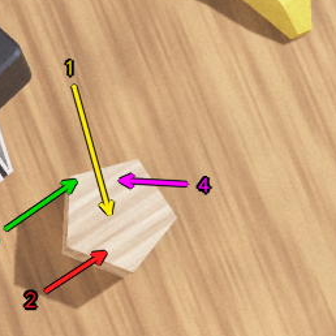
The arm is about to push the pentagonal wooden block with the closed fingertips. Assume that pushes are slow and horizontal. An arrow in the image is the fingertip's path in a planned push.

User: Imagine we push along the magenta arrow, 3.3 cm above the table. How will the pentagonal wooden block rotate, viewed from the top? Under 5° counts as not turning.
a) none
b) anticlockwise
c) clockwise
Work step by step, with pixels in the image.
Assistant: The push goes from (186, 184) to (121, 180).
In the image, it goes mostly left.
The center of mass is at (112, 218).
The push's line passes above the center of mass.
Pushing left, above the center of mass, turns it counterclockwise.
Answer: b
